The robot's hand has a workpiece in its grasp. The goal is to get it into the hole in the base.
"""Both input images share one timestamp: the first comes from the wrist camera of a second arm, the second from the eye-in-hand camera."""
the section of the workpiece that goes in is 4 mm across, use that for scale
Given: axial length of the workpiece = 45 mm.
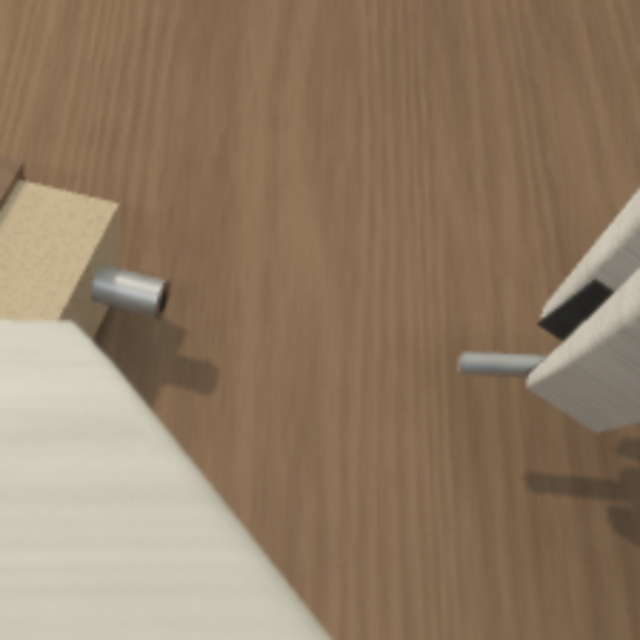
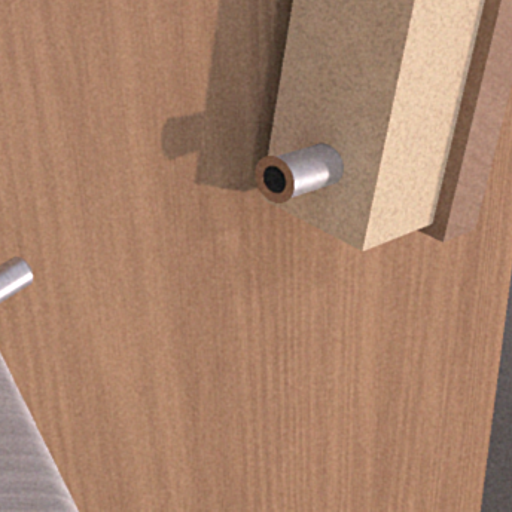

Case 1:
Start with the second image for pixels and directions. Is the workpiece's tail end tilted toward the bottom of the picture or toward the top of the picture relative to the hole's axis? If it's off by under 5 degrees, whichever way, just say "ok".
Down
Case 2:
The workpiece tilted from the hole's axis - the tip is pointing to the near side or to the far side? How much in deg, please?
7 degrees to the near side
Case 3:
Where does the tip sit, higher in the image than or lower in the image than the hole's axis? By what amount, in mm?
1.5 mm lower
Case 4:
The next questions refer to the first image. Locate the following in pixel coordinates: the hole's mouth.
(163, 299)
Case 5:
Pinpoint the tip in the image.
(459, 363)
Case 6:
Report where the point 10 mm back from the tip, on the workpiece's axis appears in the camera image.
(519, 366)
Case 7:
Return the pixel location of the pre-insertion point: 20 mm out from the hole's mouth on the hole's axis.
(268, 326)
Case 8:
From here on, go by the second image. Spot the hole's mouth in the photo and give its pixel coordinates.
(274, 179)
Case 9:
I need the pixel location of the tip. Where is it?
(26, 268)
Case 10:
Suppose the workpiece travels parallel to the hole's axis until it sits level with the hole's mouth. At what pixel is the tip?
(305, 179)
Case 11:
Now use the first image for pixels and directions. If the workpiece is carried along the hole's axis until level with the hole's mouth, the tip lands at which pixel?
(159, 288)
